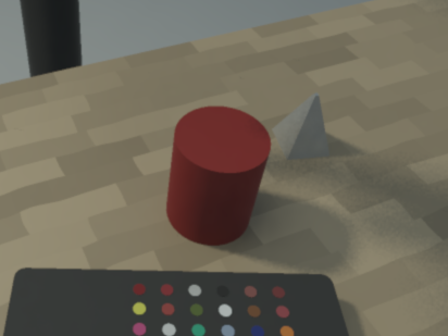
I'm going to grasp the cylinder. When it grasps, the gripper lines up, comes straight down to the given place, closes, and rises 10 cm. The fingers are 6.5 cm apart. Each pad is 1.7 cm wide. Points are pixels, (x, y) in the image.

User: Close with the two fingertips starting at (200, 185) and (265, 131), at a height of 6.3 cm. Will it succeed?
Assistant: Yes.
